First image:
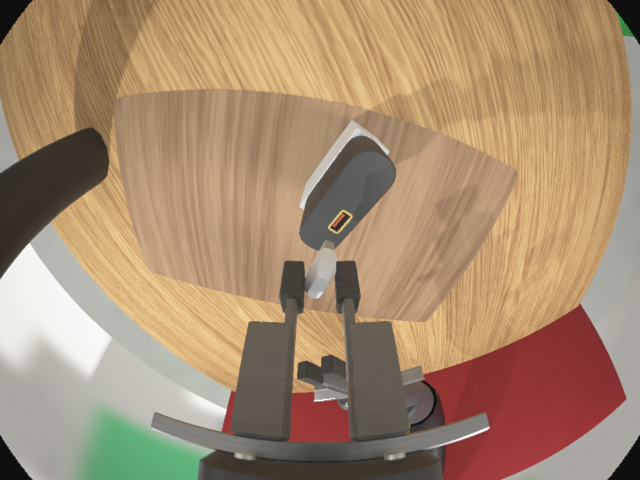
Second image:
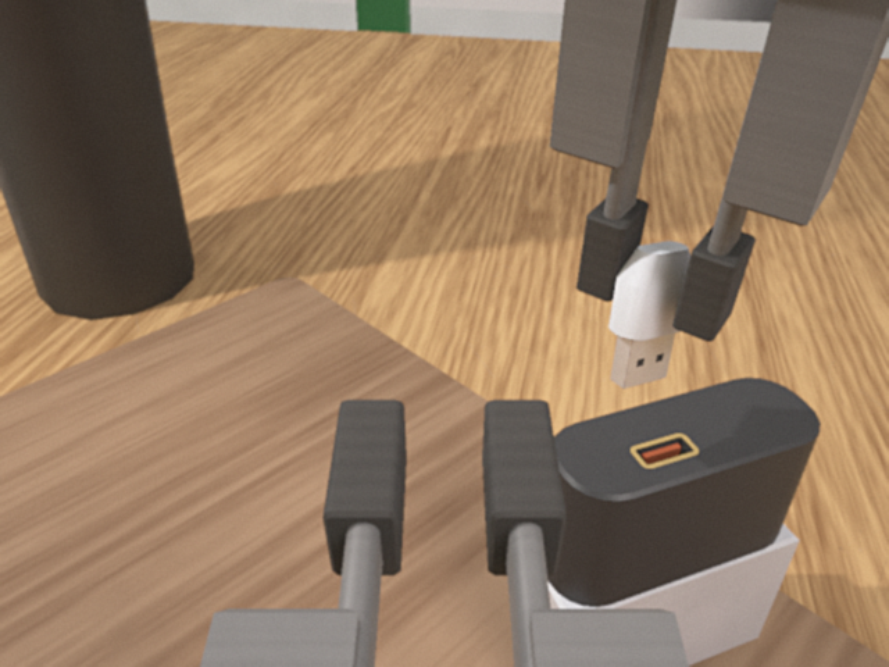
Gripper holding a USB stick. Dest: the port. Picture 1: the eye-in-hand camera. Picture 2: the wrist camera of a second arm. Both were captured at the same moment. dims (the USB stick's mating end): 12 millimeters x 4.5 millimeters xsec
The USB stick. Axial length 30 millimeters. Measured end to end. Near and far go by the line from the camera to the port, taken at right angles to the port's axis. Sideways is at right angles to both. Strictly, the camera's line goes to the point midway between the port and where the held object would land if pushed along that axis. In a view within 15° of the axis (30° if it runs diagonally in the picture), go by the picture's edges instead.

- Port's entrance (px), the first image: [340, 222]
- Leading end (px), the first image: [324, 250]
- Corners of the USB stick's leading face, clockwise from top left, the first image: [326, 238], [334, 243], [322, 261], [314, 257]
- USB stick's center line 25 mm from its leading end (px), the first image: [318, 281]
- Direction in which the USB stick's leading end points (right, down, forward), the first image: [0.10, -0.45, 0.89]
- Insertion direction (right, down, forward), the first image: [0.05, -0.58, 0.81]
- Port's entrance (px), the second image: [664, 450]
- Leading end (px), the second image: [638, 378]
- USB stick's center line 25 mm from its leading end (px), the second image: [659, 269]
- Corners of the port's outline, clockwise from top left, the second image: [634, 450], [681, 436], [695, 451], [647, 465]
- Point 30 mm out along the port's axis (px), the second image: [690, 344]
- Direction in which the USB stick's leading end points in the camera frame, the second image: [-0.05, 0.89, 0.45]
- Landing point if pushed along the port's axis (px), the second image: [624, 447]
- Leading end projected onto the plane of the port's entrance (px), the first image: [325, 228]
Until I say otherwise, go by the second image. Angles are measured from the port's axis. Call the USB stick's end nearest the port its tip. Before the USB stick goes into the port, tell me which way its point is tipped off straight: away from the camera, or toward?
Toward
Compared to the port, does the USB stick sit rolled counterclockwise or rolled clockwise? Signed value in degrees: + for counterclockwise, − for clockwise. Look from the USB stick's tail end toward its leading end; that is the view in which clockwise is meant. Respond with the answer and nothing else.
+7
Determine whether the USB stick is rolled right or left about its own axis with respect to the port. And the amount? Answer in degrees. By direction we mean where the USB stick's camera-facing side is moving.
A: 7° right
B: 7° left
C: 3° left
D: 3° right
A
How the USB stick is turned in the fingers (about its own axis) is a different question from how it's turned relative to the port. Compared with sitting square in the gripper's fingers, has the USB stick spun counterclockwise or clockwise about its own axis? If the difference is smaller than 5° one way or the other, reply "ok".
Clockwise
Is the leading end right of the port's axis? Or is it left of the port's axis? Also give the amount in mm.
Left, 9 mm
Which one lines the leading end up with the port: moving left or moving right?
Right
